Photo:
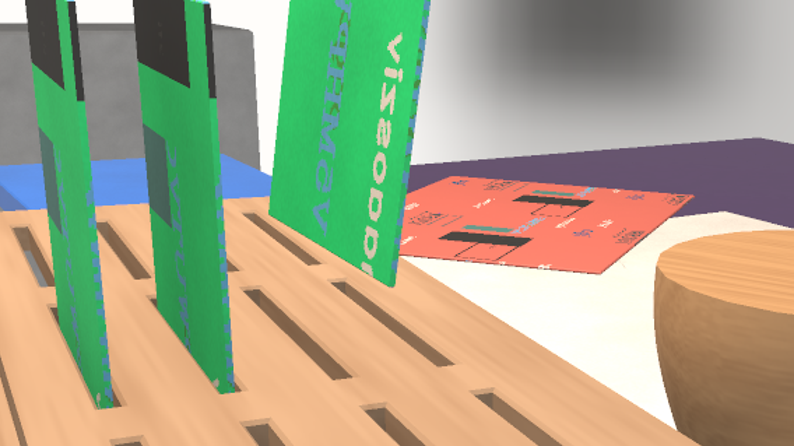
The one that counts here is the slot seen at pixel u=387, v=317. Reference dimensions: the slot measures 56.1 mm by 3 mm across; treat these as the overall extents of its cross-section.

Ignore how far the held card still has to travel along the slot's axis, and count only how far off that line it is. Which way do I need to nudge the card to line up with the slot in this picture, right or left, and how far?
Right, 10 mm
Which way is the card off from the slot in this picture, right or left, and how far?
Left, 10 mm
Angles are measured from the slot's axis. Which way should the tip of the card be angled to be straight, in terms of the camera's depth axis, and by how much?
Away from the camera, 3°
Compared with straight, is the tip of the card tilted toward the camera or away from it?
The tip is tilted 3° toward the camera.
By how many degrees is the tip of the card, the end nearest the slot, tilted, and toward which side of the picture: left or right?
8° to the left
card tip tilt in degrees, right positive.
-8
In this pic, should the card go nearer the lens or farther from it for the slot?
Farther
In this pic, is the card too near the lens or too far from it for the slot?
Too near
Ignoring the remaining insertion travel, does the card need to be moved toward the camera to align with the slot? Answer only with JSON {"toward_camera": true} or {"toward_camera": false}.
{"toward_camera": false}
